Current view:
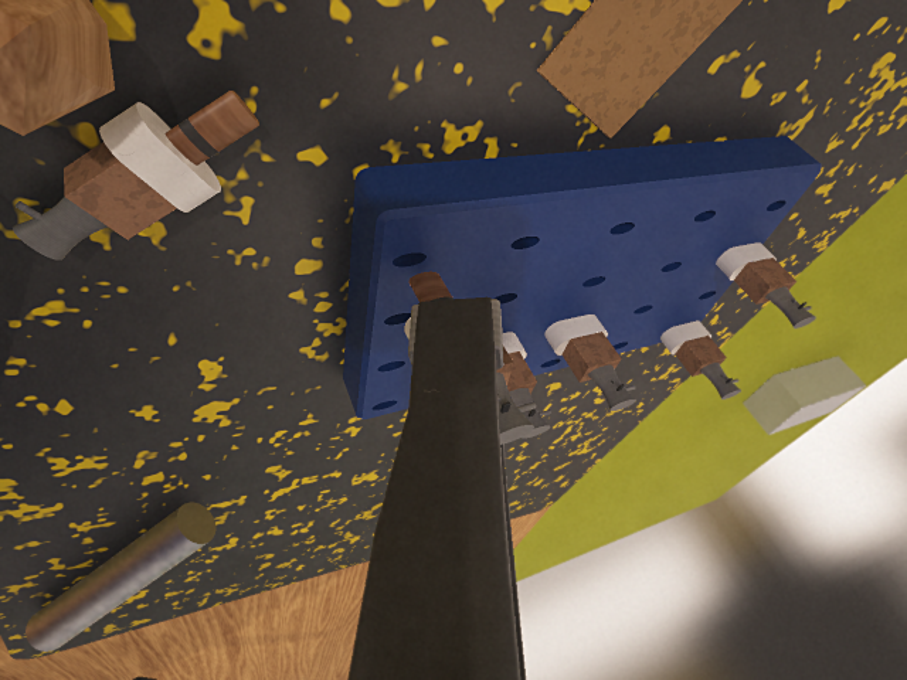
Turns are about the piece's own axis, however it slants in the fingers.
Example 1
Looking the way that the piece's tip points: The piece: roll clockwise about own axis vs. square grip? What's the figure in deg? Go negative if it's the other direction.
15
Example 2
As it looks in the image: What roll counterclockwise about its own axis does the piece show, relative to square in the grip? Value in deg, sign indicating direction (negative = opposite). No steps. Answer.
-15
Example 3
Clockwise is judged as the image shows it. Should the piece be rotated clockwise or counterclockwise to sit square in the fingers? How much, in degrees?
counterclockwise, 15°
